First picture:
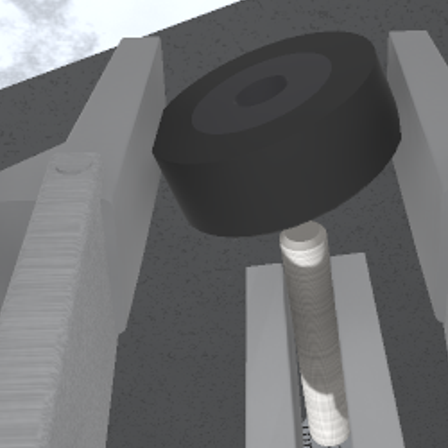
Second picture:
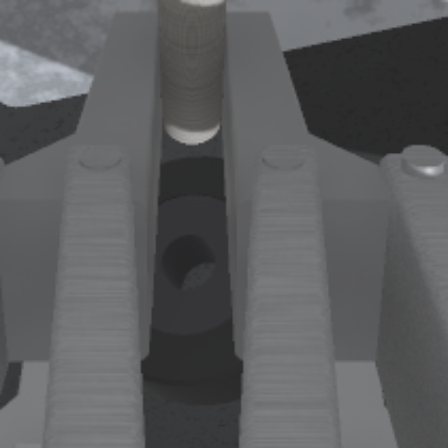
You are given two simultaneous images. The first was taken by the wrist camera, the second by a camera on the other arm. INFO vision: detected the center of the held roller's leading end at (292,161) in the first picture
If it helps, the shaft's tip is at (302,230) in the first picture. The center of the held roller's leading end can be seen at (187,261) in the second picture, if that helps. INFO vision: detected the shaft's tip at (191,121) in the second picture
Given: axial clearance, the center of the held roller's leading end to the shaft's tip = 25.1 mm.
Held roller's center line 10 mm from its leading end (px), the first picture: (271,114)
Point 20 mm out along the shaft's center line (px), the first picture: (290,146)
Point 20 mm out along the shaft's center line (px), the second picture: (191,177)
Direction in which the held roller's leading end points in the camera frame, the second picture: [-0.24, -0.57, -0.78]
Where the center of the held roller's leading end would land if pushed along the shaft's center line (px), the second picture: (187,199)
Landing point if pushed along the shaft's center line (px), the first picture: (308,275)
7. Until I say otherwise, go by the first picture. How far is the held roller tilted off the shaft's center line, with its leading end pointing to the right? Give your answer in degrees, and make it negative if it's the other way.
14
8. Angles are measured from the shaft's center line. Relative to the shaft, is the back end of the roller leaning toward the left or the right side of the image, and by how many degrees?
Toward the left side, 14 degrees
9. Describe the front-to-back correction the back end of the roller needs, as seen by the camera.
Leaning toward the camera
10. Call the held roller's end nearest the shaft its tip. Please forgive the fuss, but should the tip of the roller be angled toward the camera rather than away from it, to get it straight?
No
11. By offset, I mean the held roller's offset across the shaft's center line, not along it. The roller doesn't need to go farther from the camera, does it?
Yes, it does.
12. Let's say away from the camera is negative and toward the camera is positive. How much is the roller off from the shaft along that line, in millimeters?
+14.1 mm
